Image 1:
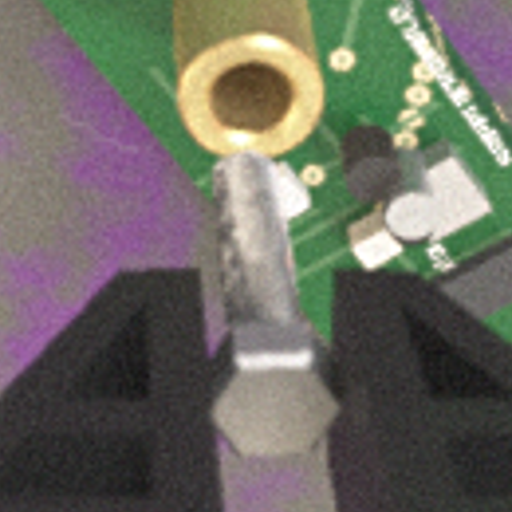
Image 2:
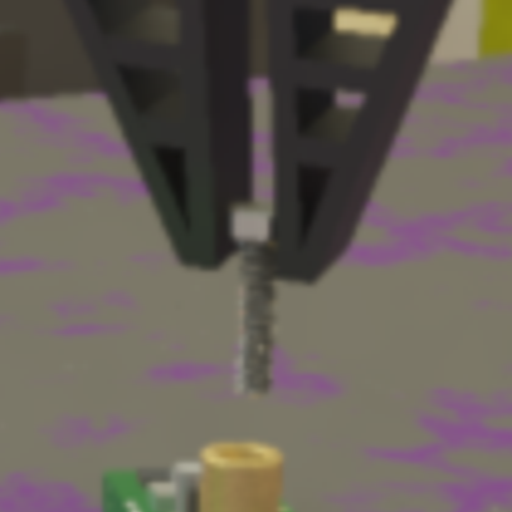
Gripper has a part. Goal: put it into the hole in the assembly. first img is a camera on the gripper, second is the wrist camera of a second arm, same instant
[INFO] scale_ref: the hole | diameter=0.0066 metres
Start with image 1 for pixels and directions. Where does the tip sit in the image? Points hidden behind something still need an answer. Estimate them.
(245, 177)

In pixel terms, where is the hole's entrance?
(251, 102)

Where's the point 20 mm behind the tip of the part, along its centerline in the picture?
(268, 361)

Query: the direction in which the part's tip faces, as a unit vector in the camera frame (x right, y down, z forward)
[-0.01, -0.45, 0.89]

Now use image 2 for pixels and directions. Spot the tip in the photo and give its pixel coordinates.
(254, 391)

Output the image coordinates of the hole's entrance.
(242, 452)

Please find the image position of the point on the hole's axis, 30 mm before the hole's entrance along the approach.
(252, 231)

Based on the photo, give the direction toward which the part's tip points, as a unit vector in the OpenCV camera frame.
[-0.08, 0.94, 0.33]

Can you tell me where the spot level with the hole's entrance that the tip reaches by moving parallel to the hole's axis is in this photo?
(252, 452)

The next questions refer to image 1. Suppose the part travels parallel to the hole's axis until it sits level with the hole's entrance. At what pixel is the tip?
(238, 112)

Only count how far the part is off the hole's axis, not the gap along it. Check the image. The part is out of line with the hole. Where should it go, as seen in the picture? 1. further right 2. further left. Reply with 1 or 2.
1

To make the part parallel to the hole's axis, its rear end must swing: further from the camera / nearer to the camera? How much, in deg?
0°

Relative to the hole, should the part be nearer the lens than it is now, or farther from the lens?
Nearer
